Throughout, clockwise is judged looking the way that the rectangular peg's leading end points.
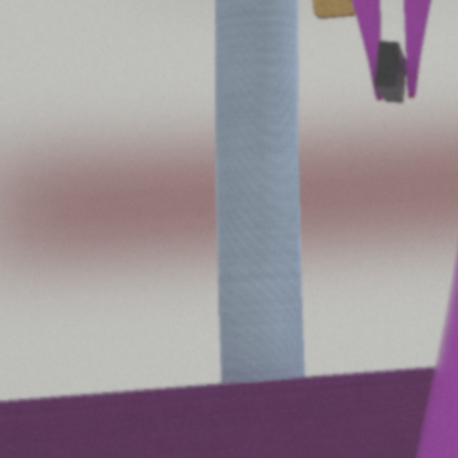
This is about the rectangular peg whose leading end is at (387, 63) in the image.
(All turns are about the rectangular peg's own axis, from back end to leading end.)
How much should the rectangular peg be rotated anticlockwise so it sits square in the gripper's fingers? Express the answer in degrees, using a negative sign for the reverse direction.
-9
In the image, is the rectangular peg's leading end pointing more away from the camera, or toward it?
Toward
